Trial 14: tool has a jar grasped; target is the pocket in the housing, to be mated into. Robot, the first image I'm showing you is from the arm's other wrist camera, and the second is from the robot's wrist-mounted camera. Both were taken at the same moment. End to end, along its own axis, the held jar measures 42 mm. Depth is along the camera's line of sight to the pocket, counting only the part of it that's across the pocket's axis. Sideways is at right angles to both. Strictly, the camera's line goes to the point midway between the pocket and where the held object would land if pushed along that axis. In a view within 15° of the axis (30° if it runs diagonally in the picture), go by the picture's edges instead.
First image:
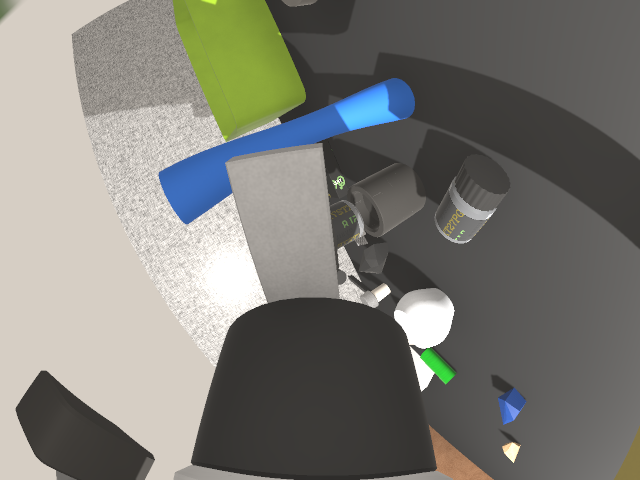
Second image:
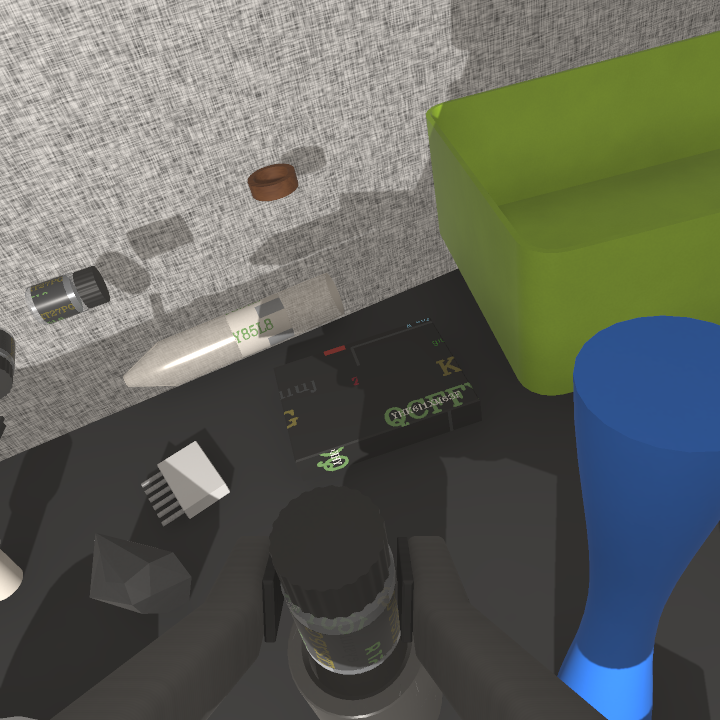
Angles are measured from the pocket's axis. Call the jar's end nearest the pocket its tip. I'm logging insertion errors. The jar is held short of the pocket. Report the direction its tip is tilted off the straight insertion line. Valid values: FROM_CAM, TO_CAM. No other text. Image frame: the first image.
FROM_CAM
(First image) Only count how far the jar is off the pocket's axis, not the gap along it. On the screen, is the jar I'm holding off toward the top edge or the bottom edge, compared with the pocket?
top
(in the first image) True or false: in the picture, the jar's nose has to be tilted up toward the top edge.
True
